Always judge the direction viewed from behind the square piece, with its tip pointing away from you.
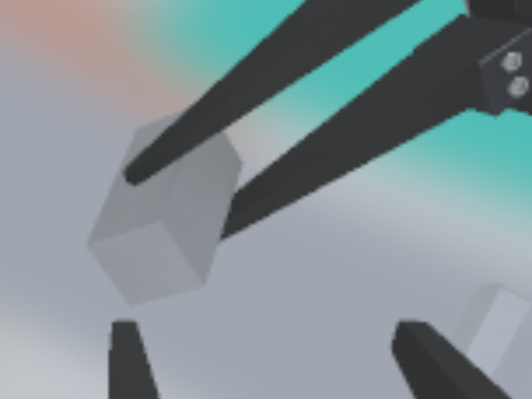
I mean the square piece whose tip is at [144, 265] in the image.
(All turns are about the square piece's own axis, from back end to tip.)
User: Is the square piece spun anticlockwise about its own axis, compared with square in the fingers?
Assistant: No
